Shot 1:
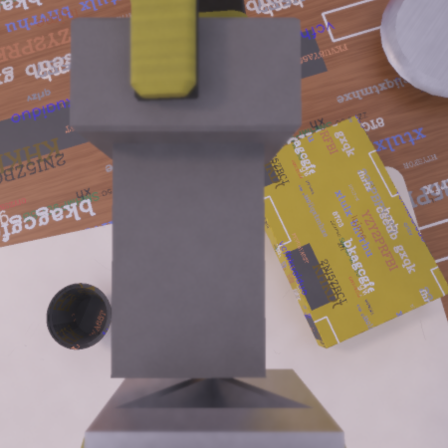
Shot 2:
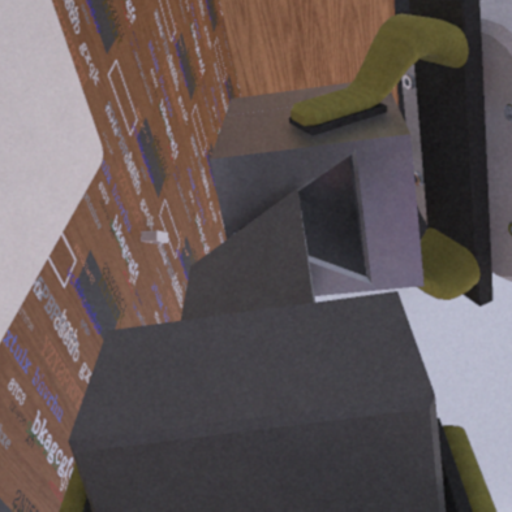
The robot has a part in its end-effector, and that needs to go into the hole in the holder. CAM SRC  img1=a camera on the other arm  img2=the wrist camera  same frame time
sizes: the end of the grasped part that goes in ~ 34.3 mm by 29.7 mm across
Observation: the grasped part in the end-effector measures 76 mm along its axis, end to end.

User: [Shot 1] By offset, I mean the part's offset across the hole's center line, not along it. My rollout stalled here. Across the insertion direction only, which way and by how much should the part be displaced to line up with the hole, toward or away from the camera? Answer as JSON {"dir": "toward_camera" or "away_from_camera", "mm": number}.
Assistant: {"dir": "toward_camera", "mm": 13.8}
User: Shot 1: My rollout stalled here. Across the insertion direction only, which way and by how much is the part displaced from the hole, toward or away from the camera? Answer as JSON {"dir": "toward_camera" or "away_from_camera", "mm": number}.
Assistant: {"dir": "away_from_camera", "mm": 13.8}
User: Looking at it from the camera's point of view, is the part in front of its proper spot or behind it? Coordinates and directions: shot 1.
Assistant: behind
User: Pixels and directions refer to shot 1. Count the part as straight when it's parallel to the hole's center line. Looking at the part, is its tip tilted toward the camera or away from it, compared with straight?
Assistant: away
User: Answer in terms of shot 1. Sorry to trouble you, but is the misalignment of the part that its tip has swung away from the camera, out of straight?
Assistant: Yes
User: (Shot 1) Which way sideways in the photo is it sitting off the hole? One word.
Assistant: left
